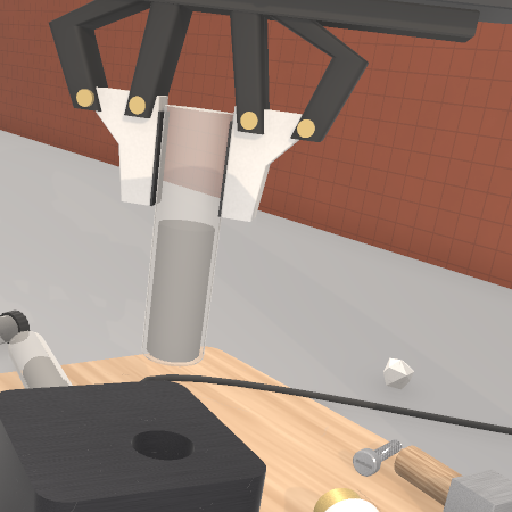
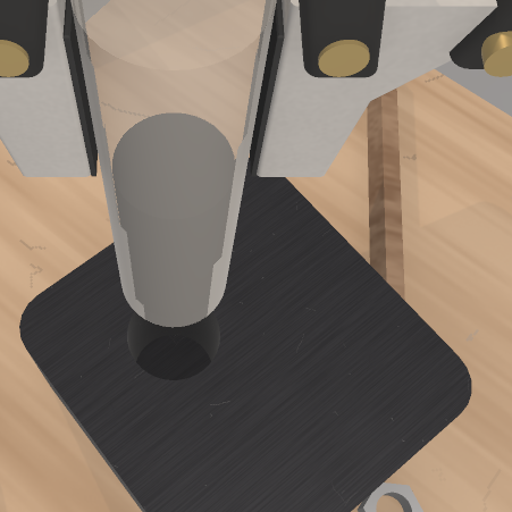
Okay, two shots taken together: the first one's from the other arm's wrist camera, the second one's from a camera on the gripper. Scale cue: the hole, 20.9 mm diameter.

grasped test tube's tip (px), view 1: [172, 356]
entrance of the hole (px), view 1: [163, 444]
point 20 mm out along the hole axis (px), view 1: [169, 388]
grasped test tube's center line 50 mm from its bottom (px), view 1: [190, 192]
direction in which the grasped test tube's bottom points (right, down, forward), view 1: [-0.12, 0.92, 0.37]
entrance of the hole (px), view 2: [173, 334]
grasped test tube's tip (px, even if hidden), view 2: [173, 279]
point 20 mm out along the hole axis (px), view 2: [173, 303]
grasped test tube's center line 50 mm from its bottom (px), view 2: [173, 124]
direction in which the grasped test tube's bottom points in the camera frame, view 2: [0.00, 0.39, 0.92]
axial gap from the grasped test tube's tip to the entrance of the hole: 31.1 mm
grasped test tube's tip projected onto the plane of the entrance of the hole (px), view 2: [173, 331]
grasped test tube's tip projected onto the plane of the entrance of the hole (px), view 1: [162, 445]
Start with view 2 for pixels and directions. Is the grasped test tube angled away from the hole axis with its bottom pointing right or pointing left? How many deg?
0°
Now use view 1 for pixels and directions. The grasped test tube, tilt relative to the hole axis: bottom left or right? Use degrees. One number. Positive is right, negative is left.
0
